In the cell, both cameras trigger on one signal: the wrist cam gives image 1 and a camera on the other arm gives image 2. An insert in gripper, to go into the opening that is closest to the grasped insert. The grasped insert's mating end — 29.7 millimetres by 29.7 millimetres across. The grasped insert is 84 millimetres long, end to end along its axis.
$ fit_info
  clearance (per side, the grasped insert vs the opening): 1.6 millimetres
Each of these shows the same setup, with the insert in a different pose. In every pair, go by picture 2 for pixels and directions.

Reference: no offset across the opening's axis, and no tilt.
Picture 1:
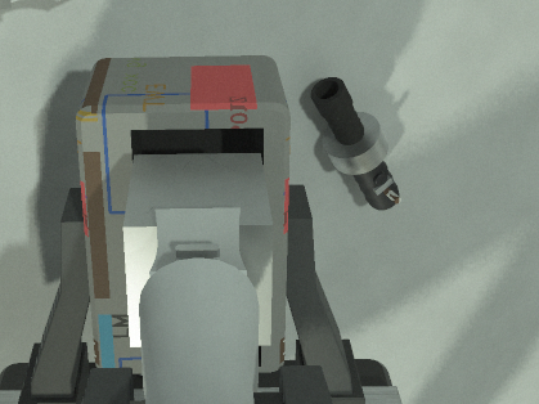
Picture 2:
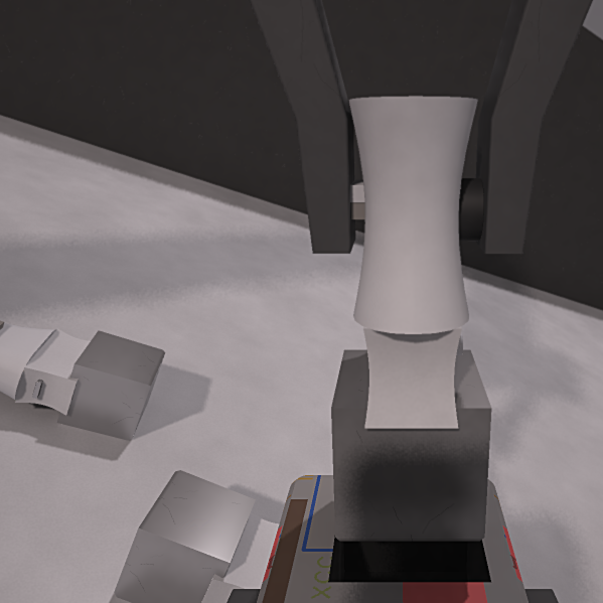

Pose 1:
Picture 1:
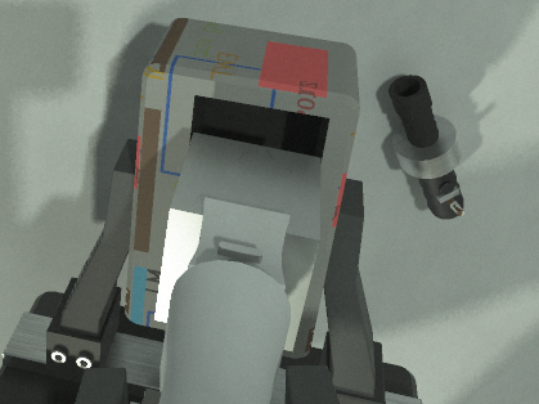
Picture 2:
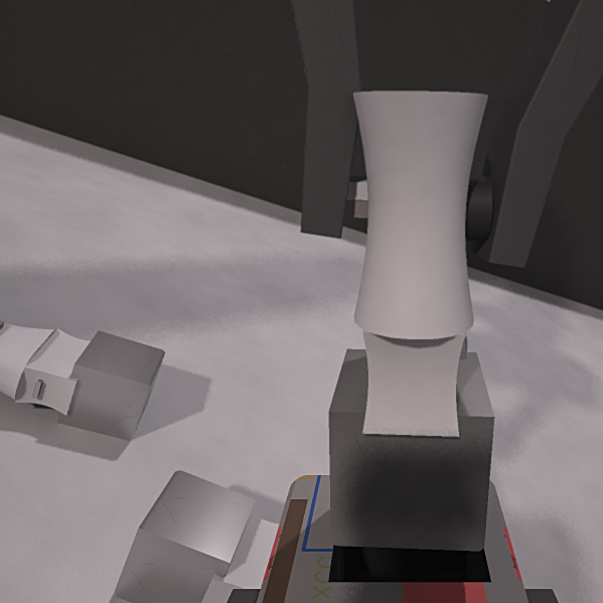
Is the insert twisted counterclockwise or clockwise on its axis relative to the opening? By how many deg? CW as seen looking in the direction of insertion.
2° clockwise

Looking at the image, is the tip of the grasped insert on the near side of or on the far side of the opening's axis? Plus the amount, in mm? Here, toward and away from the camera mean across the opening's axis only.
2.9 mm to the near side

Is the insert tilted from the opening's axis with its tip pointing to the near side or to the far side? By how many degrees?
1° to the far side

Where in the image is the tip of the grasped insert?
(407, 502)

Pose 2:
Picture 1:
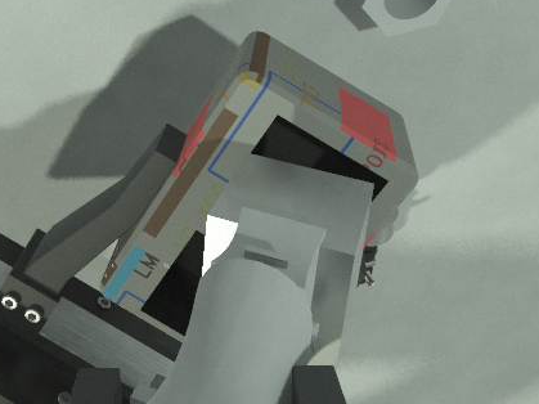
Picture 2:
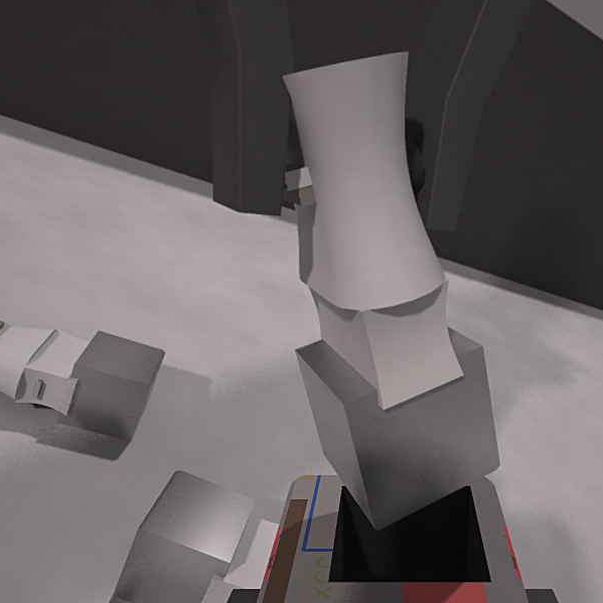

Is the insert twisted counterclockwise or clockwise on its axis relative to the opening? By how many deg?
26° counterclockwise

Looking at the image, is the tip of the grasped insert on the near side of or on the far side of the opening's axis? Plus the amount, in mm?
2.6 mm to the far side

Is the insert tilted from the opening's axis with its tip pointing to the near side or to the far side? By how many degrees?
5° to the far side

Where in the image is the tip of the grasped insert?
(408, 464)

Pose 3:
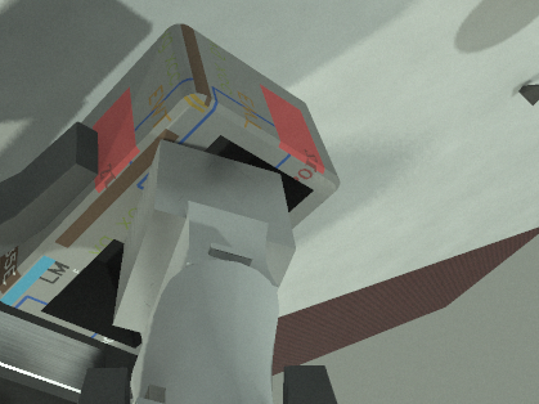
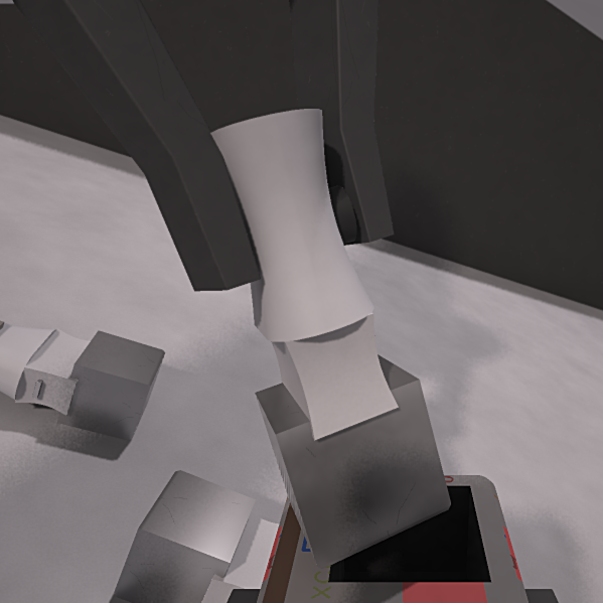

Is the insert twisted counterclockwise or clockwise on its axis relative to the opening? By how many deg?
22° counterclockwise

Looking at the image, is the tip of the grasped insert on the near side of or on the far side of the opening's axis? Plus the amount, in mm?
0.2 mm to the far side

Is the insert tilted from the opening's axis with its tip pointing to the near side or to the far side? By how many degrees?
4° to the near side

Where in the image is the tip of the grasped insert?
(366, 507)

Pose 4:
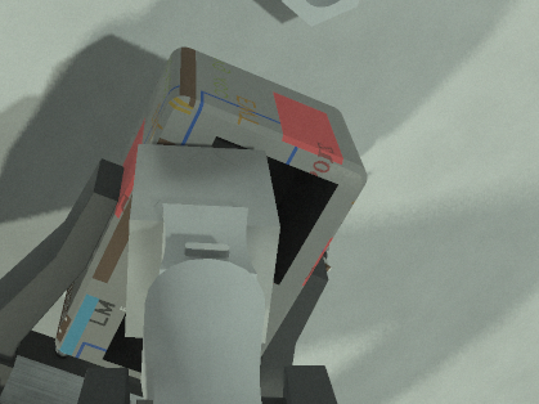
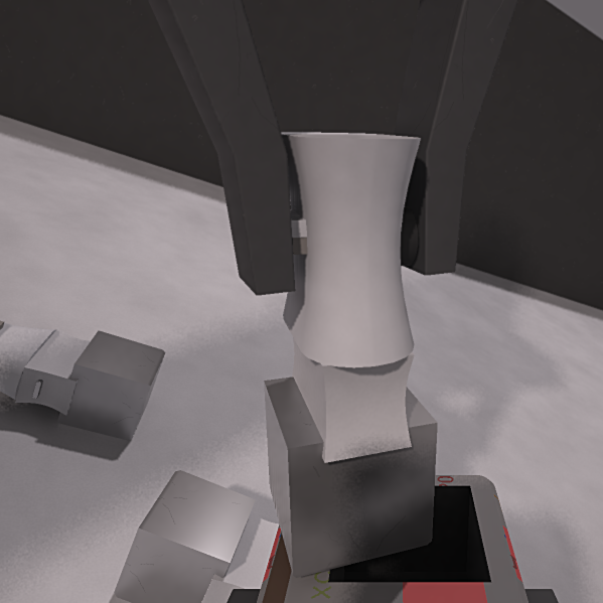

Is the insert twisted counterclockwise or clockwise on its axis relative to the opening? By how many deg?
20° counterclockwise

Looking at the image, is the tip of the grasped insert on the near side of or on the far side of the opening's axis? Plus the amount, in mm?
0.9 mm to the far side

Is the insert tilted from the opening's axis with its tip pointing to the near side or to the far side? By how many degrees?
1° to the far side

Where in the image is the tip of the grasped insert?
(345, 517)
